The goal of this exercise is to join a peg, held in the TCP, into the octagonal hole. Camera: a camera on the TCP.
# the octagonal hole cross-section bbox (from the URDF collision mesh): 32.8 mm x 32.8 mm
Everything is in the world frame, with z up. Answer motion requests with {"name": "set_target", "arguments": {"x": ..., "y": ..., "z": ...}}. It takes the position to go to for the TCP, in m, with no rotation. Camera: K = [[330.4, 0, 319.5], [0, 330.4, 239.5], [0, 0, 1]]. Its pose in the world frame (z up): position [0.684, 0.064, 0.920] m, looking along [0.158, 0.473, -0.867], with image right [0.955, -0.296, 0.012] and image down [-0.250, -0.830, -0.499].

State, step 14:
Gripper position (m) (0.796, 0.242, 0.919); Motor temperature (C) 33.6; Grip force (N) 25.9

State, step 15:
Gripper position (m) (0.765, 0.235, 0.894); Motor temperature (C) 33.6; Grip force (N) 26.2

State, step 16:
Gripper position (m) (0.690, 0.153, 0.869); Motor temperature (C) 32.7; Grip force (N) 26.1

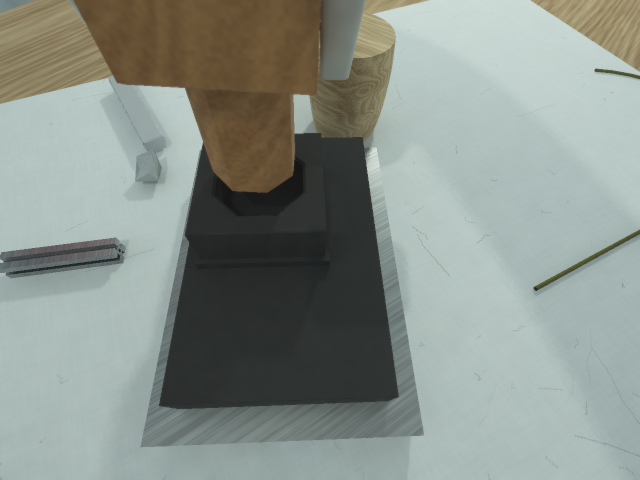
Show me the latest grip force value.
26.1 N
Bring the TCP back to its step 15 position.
{"name": "set_target", "arguments": {"x": 0.765, "y": 0.235, "z": 0.894}}
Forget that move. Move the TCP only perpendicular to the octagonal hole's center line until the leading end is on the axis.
{"name": "set_target", "arguments": {"x": 0.690, "y": 0.150, "z": 0.869}}
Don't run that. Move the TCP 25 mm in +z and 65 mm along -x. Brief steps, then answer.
Now at (0.690, 0.153, 0.869)
Move by (-0.065, 0.000, 0.025)
x: 0.690 - 0.065 = 0.625
y: 0.153 + 0.000 = 0.153
z: 0.869 + 0.025 = 0.894
Final answer: {"name": "set_target", "arguments": {"x": 0.625, "y": 0.153, "z": 0.894}}
